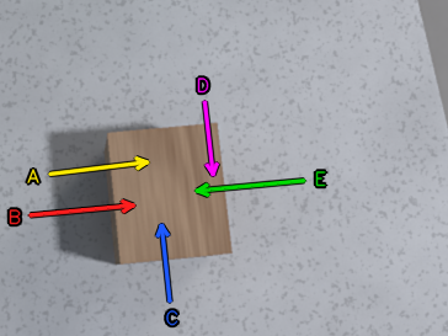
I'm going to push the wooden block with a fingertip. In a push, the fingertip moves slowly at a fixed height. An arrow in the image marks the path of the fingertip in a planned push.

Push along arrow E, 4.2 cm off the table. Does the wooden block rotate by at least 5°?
No
